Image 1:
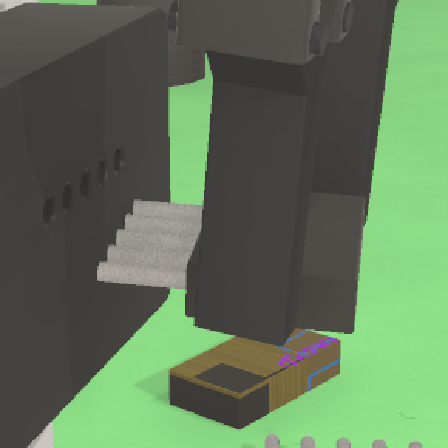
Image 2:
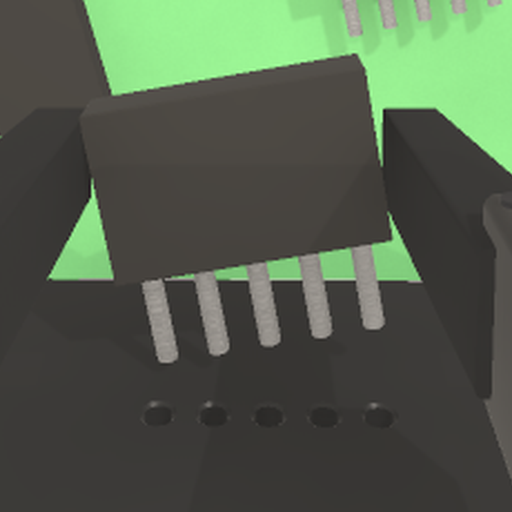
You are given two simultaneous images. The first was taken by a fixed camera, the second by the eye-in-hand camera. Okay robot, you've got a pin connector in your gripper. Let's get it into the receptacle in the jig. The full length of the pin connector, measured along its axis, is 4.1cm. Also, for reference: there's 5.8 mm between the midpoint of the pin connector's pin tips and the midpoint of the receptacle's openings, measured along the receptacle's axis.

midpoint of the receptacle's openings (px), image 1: [86, 184]
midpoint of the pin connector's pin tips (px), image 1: [117, 238]
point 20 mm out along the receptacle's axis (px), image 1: [195, 194]
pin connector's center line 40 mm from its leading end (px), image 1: [352, 259]
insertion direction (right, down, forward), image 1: [-0.91, -0.06, 0.41]
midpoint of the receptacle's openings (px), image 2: [268, 414]
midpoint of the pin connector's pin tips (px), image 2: [270, 340]
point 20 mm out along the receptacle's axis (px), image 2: [269, 288]
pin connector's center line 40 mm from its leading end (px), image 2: [223, 91]
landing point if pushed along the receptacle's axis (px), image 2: [270, 374]
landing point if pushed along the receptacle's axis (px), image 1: [86, 234]

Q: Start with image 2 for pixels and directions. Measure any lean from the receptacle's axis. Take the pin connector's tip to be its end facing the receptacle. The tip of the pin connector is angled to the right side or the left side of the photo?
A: It is angled to the right side.

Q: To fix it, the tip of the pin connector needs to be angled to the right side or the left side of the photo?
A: It needs to be angled to the left side.

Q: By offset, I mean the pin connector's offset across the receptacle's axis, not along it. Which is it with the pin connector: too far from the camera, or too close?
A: Too far from the camera, 9.1 mm.

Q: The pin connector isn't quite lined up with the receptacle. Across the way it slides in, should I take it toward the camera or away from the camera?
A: toward

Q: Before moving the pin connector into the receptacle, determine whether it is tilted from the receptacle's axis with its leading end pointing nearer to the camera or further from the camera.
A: nearer

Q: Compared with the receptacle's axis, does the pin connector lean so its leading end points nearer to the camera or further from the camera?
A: nearer

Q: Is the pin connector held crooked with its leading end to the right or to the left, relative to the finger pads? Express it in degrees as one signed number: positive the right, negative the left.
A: +10
